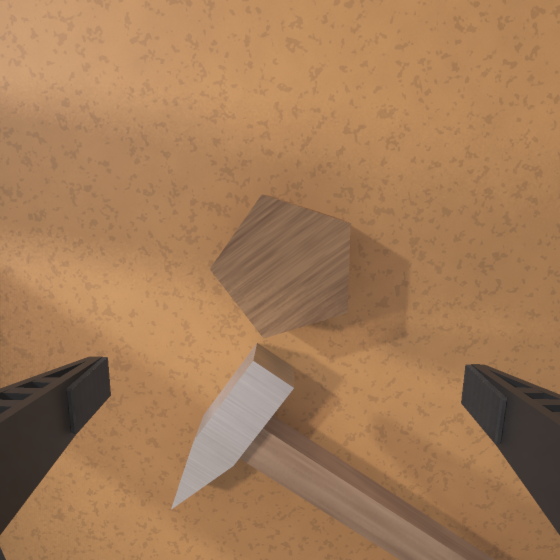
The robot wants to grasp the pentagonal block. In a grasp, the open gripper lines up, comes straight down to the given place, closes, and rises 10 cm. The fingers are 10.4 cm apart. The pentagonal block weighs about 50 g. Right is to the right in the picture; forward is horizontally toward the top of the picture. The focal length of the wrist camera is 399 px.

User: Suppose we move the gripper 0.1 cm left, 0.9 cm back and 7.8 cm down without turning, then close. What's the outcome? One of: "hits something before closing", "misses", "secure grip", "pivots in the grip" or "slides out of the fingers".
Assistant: slides out of the fingers

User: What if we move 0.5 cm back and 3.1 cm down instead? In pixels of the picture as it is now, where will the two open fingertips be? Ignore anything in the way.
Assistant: (147, 351) and (425, 357)

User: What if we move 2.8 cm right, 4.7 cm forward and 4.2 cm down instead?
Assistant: (221, 210) and (502, 214)

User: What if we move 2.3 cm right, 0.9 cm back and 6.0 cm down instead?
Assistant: (221, 335) and (454, 339)

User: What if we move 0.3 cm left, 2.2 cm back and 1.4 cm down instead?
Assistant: (125, 417) and (430, 424)
